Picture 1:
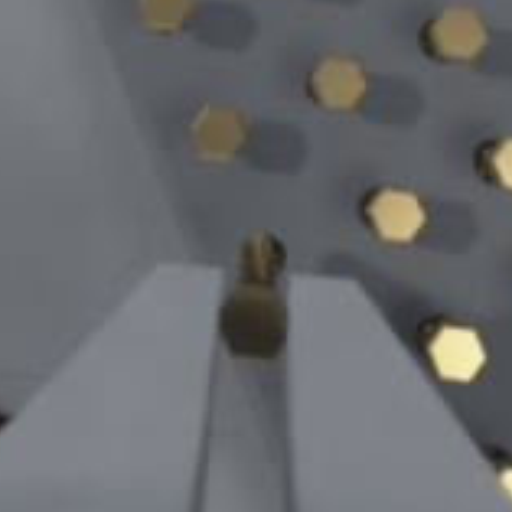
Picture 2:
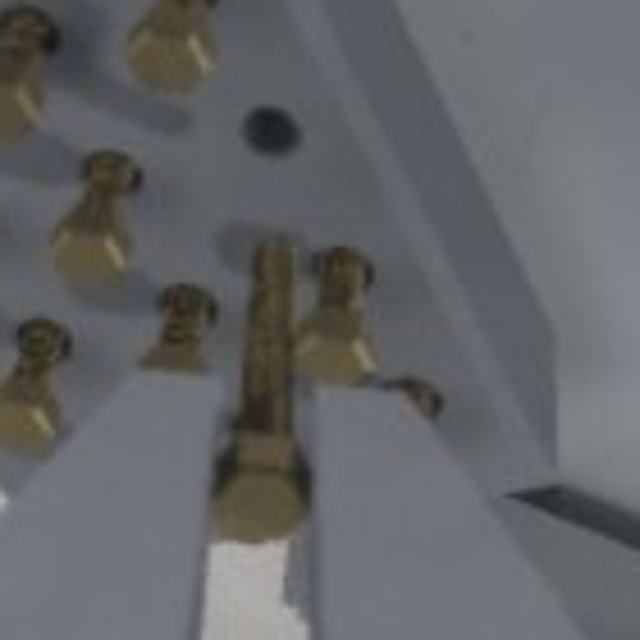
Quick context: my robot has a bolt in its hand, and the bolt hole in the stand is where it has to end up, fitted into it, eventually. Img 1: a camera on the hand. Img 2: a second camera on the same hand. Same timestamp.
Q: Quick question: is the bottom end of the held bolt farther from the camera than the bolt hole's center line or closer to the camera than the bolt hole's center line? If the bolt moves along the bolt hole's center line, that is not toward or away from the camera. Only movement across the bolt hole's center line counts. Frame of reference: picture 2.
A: Farther
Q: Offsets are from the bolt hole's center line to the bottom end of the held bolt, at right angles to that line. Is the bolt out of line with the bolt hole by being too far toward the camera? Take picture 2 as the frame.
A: No
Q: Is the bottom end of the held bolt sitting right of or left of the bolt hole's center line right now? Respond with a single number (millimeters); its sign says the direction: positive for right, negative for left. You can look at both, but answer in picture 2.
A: 2.3
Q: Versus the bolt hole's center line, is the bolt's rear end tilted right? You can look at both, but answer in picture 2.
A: Yes
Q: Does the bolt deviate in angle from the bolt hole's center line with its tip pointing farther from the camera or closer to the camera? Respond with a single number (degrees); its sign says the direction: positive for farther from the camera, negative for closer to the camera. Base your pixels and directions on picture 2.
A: 9
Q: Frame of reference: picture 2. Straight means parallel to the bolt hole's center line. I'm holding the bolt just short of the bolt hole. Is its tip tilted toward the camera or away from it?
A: Away from the camera.
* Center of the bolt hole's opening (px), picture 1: (267, 257)
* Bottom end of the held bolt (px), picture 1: (258, 251)
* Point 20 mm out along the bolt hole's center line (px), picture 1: (280, 274)
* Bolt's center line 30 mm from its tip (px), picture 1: (254, 328)
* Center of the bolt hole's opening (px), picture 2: (268, 134)
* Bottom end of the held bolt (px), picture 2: (275, 255)
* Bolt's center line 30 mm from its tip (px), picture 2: (261, 505)
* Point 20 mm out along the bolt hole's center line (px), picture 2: (240, 291)
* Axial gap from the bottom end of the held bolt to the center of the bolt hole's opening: 13.5 mm
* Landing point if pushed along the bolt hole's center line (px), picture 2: (291, 152)
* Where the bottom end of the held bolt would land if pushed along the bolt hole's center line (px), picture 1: (251, 242)
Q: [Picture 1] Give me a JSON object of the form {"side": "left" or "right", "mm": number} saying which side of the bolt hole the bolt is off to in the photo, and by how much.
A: {"side": "left", "mm": 2.0}
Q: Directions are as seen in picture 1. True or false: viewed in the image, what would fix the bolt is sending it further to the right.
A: True
